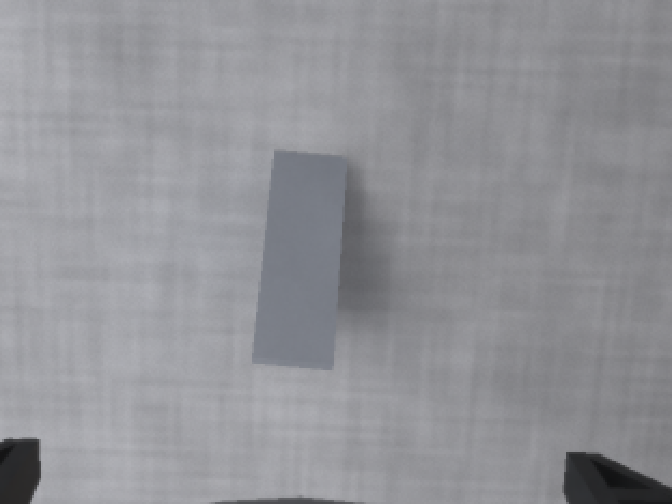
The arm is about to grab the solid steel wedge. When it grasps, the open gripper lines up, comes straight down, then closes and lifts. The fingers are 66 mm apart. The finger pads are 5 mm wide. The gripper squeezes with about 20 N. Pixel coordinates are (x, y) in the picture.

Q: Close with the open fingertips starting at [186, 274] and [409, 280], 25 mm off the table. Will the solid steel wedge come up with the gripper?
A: Yes
